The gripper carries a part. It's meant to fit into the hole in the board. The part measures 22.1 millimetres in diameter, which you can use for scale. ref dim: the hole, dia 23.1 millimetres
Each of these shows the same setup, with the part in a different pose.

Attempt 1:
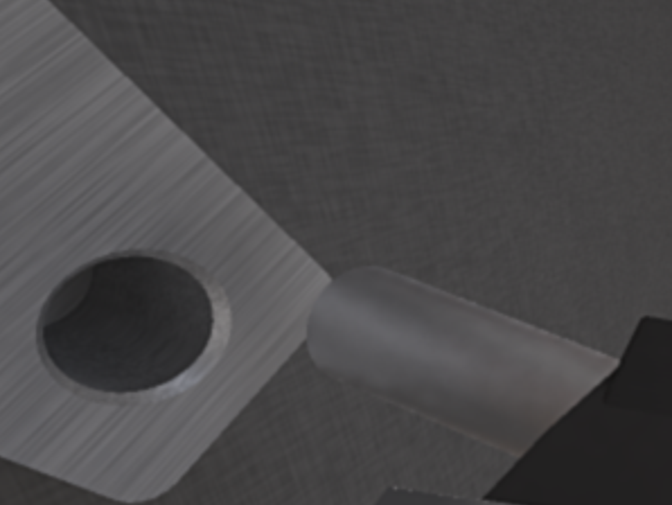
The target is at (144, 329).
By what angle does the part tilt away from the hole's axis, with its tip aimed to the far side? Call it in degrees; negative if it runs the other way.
-0.4

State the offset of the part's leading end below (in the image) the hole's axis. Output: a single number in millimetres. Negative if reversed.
-15.5
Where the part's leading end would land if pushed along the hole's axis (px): (283, 291)

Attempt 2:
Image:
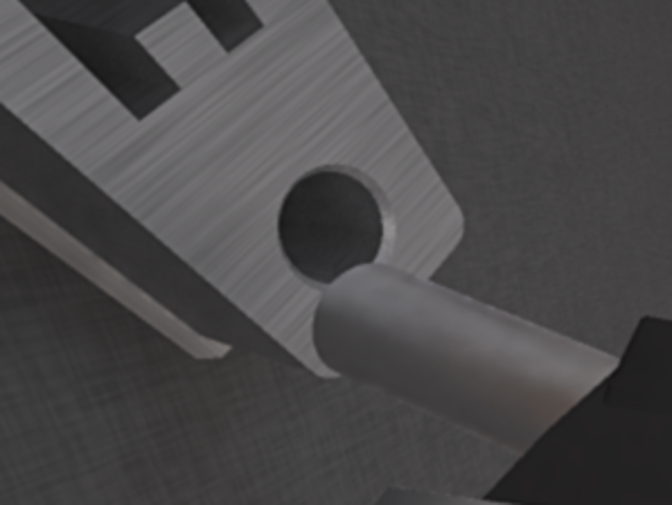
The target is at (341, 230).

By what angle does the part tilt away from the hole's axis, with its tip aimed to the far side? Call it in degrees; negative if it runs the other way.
-1.4

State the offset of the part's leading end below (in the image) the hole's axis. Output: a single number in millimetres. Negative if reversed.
15.3
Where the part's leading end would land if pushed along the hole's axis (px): (267, 289)
